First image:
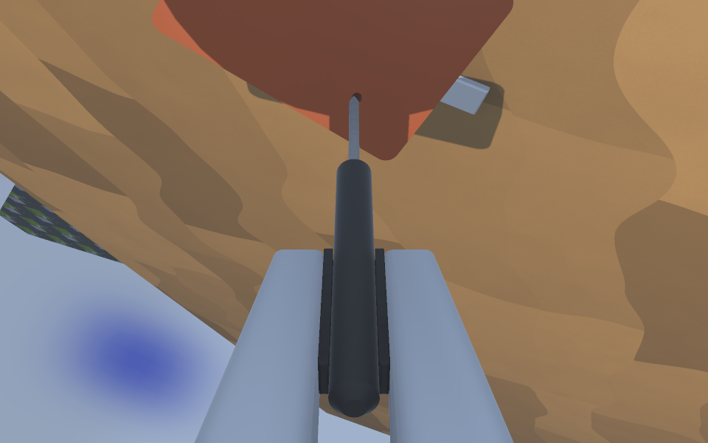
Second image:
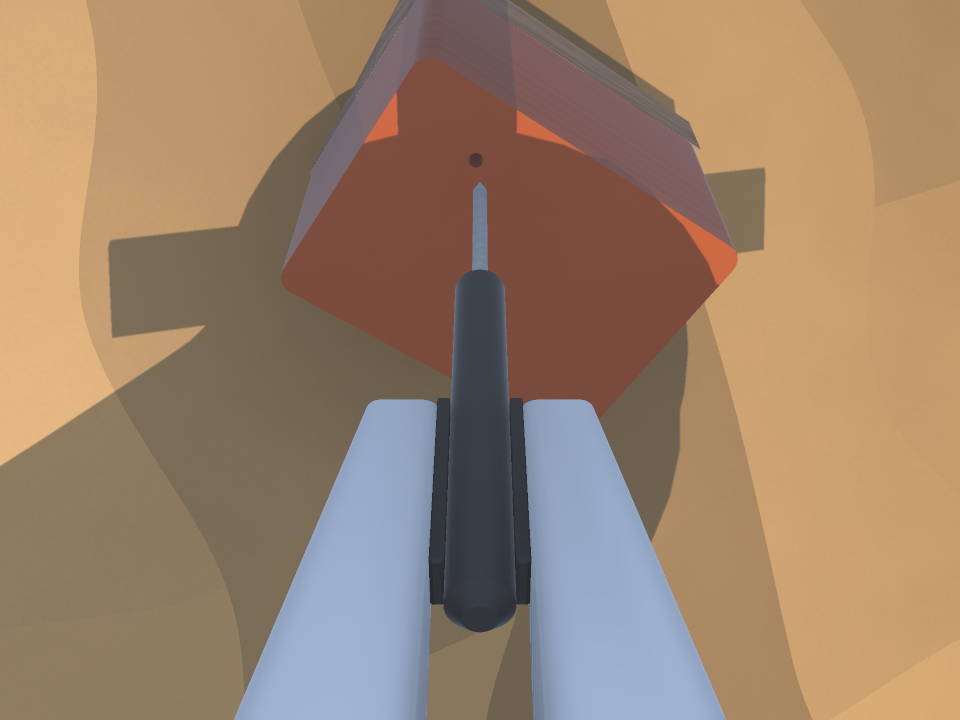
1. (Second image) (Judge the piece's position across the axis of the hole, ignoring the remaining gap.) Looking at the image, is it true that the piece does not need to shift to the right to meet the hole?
Yes

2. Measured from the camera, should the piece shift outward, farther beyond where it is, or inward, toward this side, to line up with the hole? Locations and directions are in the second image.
Inward

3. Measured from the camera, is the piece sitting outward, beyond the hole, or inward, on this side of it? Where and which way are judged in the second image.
Outward

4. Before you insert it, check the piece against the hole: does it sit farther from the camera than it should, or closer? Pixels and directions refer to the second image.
Farther
